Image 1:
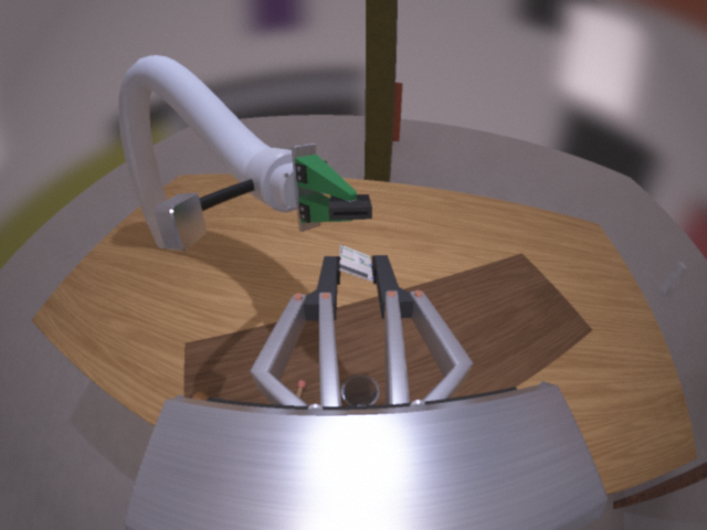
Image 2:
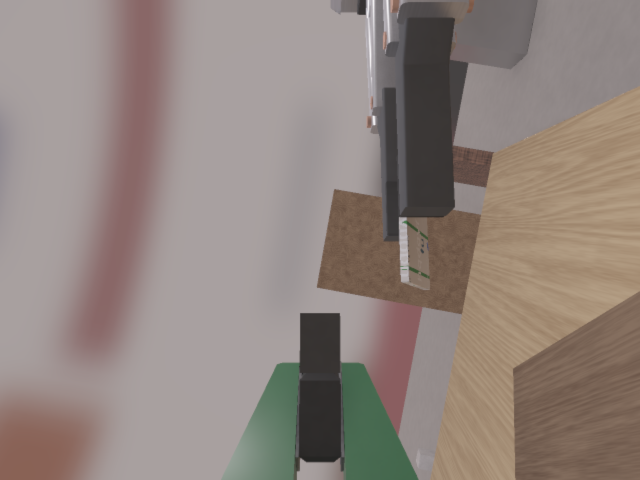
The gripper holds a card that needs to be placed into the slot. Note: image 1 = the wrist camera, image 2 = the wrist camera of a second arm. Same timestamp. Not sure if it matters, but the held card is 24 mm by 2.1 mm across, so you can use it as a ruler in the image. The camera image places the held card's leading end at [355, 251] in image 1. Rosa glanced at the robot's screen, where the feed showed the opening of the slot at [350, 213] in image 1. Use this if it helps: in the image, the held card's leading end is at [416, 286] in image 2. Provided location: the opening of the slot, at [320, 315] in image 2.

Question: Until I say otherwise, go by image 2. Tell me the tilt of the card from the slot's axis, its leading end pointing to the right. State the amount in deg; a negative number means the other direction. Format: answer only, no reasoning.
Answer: 0

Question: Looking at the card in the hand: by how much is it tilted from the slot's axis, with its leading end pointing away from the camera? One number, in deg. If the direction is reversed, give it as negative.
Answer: 0

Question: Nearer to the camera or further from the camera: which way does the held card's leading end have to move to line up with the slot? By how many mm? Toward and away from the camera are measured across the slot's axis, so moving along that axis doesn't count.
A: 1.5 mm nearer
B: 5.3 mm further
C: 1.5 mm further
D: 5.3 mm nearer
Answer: D

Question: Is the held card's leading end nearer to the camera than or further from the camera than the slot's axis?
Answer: further

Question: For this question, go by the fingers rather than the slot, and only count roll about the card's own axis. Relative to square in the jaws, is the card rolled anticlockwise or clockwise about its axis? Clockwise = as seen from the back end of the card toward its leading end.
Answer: clockwise

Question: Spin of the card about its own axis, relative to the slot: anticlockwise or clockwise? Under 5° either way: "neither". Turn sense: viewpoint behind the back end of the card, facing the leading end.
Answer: clockwise
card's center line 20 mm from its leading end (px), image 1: [355, 265]
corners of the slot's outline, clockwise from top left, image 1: [333, 212], [367, 211], [367, 215], [333, 215]
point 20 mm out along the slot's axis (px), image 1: [351, 224]
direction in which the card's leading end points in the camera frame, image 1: [-0.01, -0.53, 0.85]
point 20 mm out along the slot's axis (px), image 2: [320, 243]
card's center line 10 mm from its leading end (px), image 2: [415, 251]
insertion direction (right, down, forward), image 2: [0.00, 0.98, -0.20]
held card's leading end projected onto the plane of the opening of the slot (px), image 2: [417, 315]
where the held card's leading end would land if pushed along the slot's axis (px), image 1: [354, 246]
